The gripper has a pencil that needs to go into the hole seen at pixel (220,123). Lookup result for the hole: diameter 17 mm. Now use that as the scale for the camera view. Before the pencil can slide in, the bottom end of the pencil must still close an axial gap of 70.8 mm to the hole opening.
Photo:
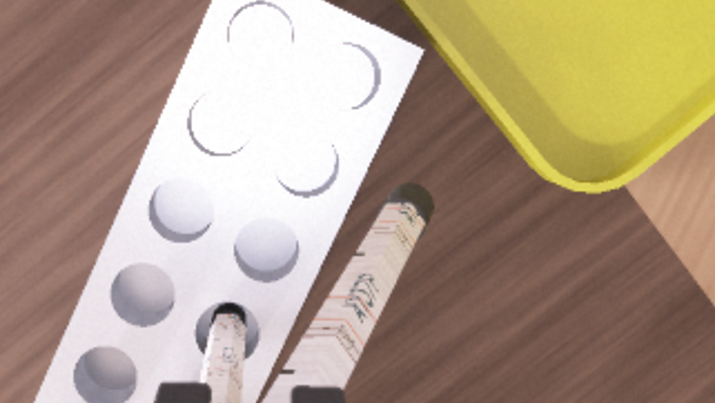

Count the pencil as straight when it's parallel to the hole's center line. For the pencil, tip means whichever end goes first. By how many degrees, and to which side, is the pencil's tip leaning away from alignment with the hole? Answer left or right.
14 degrees, right

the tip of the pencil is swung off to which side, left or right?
right

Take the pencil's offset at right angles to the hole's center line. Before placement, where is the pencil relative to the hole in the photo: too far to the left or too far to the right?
It's too far to the right.

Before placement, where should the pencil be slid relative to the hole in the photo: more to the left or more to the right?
It should be slid more to the left.

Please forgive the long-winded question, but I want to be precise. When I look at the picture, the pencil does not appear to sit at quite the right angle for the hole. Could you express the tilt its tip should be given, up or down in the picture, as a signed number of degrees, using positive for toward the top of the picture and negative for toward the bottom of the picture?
-9°

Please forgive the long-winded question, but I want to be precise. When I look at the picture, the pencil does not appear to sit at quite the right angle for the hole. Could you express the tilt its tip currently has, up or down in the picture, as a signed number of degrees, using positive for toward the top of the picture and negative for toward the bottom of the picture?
+9°

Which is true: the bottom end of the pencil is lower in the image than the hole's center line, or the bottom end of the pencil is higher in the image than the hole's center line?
lower

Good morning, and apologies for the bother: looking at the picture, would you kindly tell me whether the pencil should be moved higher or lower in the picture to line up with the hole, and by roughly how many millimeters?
Higher, by 14 mm

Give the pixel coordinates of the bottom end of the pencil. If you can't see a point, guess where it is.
(410, 204)

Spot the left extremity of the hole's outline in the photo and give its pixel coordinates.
(187, 123)

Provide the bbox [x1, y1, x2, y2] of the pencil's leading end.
[392, 186, 429, 222]

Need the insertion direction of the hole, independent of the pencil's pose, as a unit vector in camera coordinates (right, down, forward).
[-0.01, -0.20, 0.98]

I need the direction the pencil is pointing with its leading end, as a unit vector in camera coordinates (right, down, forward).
[0.24, -0.35, 0.91]

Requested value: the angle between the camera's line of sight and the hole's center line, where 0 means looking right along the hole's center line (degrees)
2°

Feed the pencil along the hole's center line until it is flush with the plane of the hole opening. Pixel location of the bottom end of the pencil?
(379, 179)

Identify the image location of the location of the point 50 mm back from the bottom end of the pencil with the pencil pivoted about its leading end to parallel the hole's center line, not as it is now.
(445, 232)
